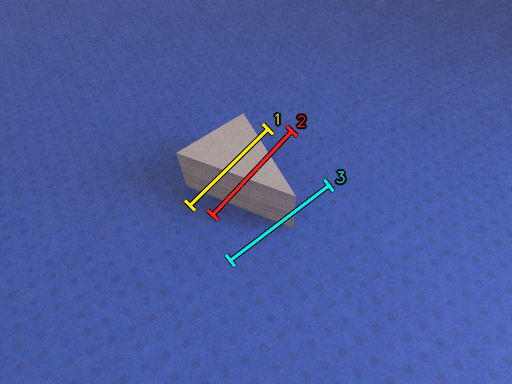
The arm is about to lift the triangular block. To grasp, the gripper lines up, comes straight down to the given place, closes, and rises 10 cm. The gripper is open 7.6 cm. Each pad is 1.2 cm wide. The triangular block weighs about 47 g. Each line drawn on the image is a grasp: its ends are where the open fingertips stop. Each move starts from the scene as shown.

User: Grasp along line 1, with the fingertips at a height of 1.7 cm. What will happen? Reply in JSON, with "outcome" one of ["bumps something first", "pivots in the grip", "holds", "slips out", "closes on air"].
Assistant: {"outcome": "holds"}

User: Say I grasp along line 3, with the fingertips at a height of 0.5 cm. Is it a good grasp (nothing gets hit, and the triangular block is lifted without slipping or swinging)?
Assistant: Yes
